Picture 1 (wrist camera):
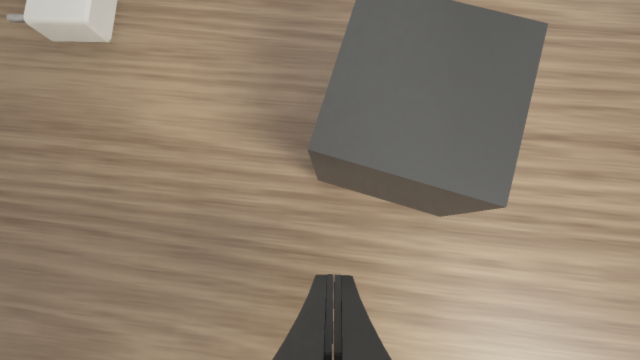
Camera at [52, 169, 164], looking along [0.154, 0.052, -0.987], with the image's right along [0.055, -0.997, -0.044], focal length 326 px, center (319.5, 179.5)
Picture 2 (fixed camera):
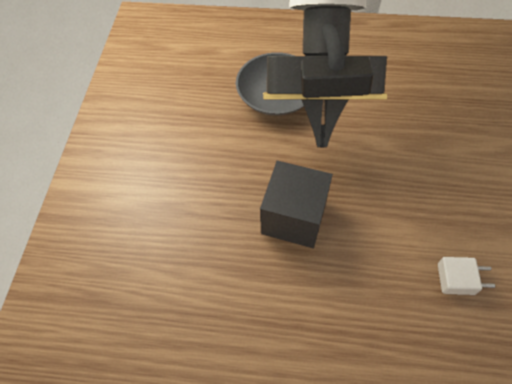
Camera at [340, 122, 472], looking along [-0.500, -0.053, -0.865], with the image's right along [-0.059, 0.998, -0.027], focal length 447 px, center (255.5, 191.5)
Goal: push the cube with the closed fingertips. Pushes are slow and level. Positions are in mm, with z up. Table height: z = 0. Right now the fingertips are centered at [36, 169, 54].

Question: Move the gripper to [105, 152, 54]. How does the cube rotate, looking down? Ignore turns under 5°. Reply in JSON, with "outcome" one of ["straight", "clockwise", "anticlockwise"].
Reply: {"outcome": "clockwise"}

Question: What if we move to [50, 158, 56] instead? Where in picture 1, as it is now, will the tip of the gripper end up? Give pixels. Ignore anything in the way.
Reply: [369, 240]

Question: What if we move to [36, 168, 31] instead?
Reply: [336, 272]

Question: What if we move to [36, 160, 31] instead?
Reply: [356, 273]
